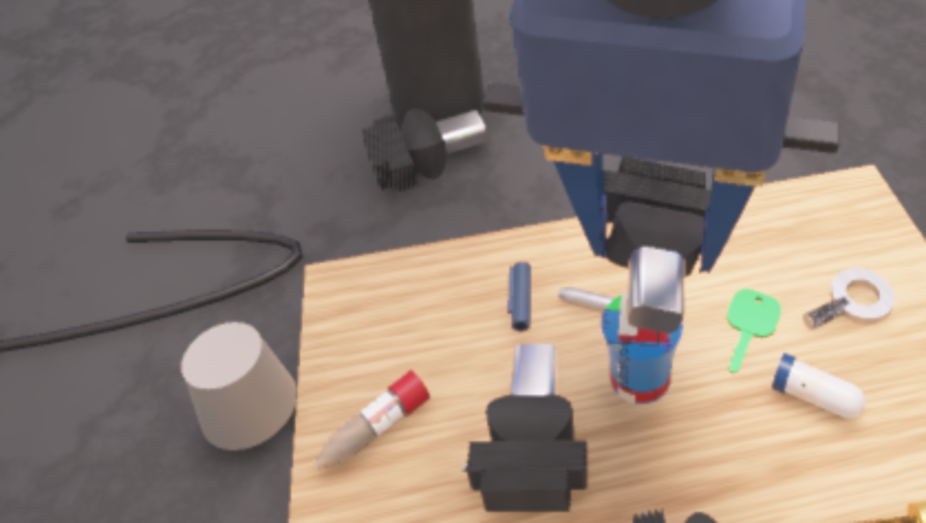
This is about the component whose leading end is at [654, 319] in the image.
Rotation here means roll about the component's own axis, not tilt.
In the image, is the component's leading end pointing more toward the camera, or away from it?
toward
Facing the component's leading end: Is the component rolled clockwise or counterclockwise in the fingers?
clockwise
